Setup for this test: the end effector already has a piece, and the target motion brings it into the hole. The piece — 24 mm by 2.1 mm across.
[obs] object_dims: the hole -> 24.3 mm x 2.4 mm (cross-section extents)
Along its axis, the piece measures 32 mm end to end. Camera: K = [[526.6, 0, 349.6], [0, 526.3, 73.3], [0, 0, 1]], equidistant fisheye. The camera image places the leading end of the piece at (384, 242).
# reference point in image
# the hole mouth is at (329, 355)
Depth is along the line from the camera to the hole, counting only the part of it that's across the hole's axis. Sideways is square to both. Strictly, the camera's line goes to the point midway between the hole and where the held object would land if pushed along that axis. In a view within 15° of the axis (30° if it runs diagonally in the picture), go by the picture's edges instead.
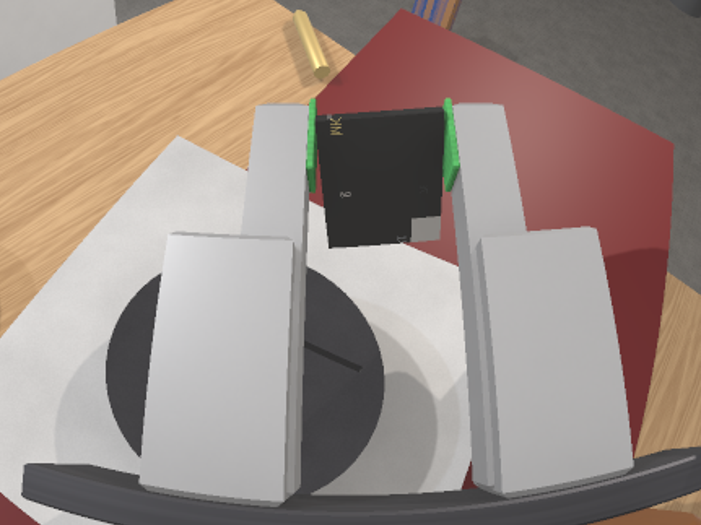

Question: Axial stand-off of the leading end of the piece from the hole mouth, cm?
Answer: 8.0 cm

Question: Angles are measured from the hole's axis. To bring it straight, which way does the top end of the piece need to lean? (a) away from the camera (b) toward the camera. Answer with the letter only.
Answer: b

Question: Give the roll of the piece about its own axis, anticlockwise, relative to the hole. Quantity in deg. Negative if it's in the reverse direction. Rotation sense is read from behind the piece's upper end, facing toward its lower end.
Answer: 24

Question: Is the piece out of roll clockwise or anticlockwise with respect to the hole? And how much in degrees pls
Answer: Anticlockwise, 24 degrees

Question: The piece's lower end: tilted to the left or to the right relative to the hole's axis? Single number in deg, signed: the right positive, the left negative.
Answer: 19

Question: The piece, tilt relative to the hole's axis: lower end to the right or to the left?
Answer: Right

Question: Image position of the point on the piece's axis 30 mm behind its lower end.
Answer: (380, 122)

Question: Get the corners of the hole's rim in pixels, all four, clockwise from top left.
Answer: (298, 337), (362, 366), (360, 372), (295, 343)

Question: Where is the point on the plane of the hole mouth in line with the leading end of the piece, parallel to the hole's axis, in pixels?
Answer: (329, 355)

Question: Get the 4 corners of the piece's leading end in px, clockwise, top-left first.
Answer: (328, 242), (438, 233), (439, 240), (328, 249)
